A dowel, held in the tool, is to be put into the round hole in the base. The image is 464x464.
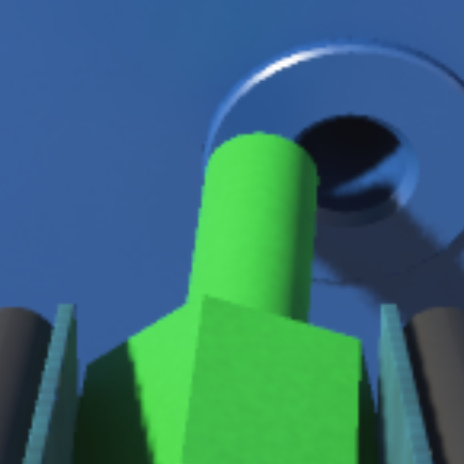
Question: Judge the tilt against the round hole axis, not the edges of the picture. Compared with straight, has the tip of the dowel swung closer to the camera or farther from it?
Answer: closer
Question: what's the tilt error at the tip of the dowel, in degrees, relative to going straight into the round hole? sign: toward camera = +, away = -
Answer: +3°
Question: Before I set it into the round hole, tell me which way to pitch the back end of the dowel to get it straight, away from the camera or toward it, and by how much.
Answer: Toward the camera by 3°
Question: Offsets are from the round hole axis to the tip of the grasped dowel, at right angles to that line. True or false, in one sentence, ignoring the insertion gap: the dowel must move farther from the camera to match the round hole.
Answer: True, it must move farther from the camera.
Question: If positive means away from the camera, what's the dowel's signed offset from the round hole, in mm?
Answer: -3 mm
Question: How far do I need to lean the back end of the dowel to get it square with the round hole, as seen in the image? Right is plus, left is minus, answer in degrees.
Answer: 5°
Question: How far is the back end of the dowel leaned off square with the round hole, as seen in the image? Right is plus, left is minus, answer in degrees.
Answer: -5°
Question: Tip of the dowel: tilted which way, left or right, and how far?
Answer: 5° to the right
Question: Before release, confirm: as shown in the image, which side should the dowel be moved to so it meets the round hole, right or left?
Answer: Right
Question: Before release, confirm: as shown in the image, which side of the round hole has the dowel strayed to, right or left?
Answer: Left
